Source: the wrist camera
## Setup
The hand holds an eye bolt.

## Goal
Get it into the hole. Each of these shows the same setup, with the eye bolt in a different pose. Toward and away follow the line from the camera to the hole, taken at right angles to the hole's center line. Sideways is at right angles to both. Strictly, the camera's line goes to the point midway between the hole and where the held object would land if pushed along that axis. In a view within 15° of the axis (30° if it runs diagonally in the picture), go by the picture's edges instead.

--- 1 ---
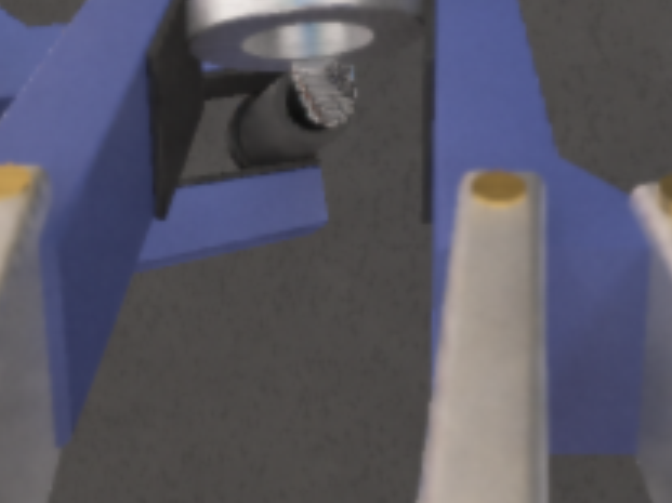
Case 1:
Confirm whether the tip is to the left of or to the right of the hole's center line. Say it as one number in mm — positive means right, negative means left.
-2
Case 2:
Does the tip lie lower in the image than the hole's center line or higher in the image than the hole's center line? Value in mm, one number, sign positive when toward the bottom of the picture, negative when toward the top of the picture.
3
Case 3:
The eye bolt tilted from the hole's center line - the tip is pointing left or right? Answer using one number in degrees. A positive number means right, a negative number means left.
19
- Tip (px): [331, 100]

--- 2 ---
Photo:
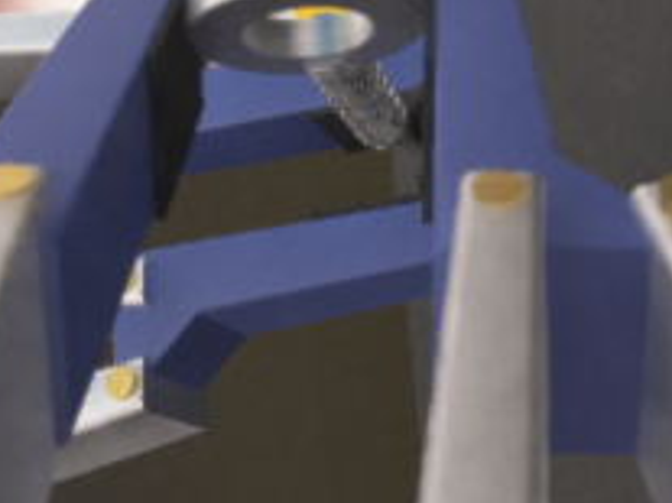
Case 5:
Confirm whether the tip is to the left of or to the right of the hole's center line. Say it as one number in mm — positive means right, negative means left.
-8
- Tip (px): [380, 122]

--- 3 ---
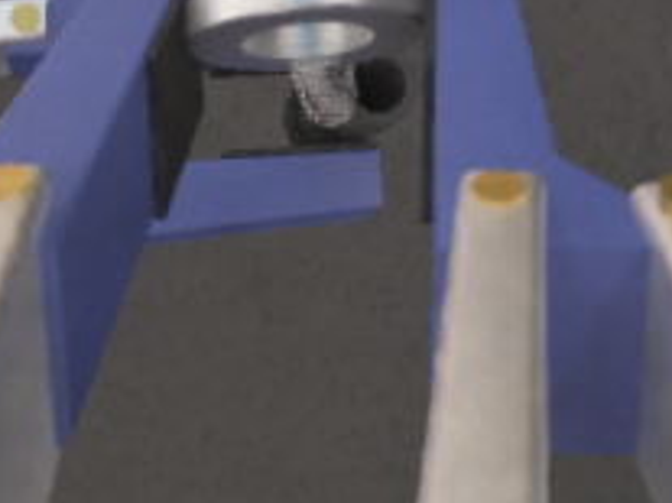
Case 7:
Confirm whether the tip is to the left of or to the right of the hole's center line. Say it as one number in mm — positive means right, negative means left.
-10
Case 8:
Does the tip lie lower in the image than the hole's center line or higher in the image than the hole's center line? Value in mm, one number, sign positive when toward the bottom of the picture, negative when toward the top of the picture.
5
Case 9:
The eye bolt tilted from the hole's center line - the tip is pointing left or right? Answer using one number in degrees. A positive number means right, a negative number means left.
20
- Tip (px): [331, 100]

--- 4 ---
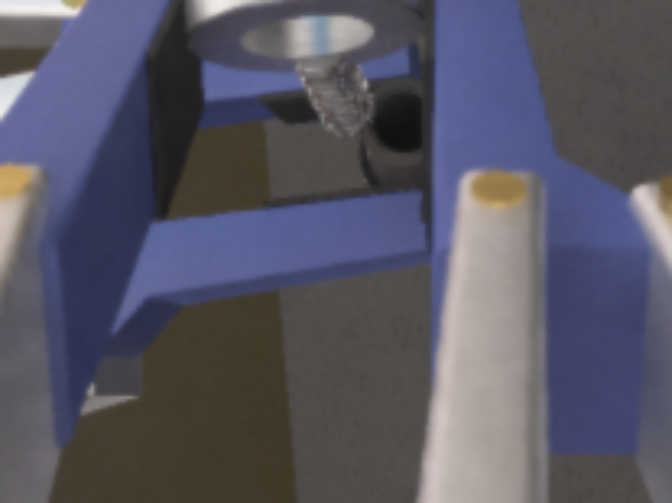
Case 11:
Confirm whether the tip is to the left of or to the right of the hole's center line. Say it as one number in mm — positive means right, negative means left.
-8
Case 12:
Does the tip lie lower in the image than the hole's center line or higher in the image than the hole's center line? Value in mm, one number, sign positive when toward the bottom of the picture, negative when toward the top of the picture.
0
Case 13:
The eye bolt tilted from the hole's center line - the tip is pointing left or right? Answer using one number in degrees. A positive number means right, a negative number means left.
3
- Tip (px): [347, 111]

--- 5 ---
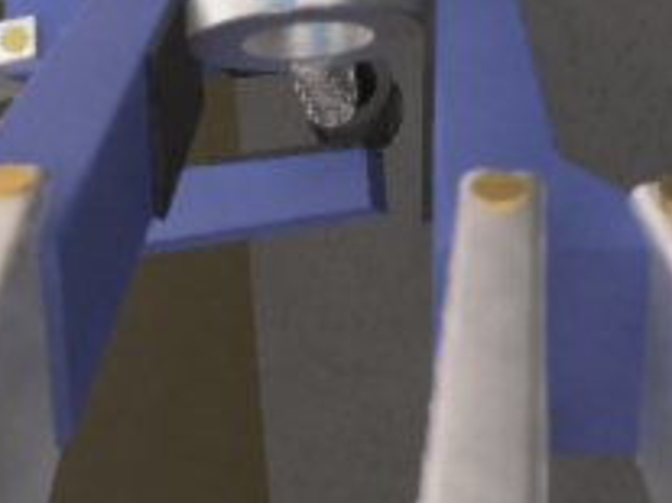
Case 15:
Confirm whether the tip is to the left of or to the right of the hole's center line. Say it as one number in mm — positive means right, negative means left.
-2
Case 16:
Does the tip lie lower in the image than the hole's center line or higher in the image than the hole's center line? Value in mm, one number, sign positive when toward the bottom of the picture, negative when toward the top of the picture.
3
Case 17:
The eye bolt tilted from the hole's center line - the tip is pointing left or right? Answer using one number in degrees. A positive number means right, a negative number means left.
0
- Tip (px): [331, 100]

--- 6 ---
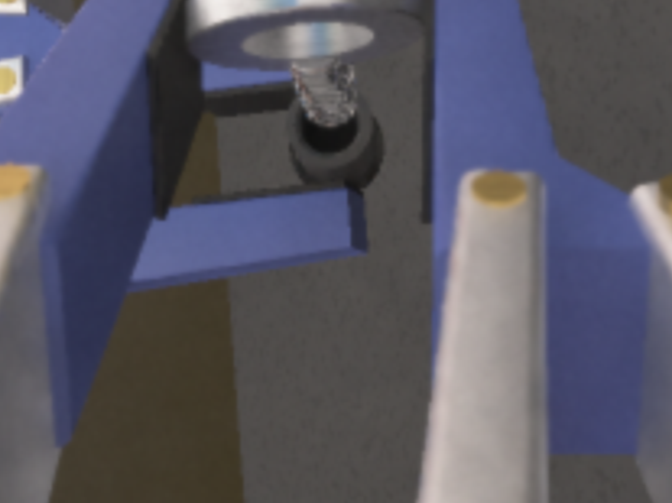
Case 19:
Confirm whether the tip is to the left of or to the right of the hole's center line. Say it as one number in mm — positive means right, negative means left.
1
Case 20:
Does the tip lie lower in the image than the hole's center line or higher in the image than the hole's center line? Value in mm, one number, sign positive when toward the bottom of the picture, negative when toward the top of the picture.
-2
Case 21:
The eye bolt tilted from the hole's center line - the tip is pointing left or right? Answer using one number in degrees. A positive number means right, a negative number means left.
1
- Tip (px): [331, 100]

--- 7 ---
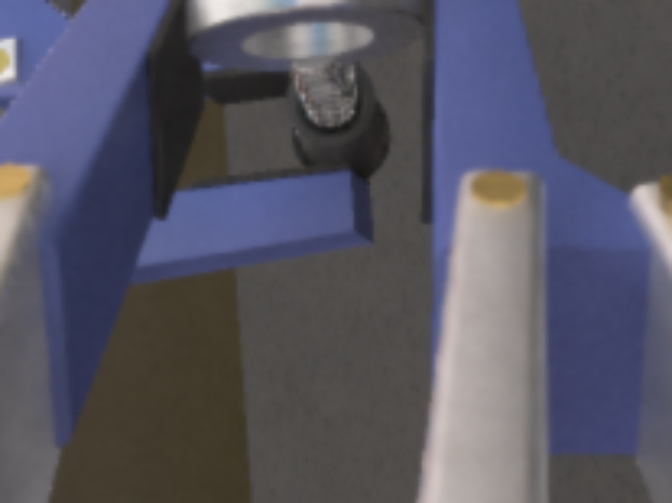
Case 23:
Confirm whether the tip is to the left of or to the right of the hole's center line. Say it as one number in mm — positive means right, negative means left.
0
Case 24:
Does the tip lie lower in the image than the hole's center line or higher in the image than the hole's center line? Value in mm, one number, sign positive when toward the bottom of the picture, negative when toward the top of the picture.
0
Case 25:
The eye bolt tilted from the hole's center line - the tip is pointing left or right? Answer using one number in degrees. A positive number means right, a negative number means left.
0
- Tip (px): [331, 100]

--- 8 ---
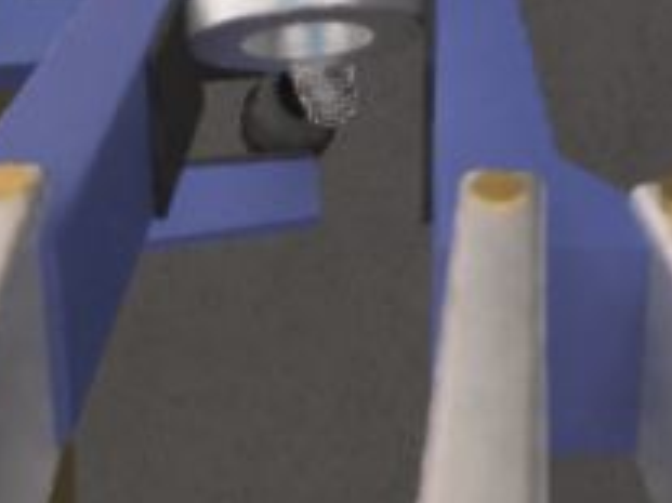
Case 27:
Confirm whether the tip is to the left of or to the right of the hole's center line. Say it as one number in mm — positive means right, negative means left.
3
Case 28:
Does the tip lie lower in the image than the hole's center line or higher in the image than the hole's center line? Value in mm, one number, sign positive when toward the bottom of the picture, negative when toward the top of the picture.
2
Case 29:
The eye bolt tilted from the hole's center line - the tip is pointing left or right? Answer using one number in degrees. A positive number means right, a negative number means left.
12
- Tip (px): [331, 100]
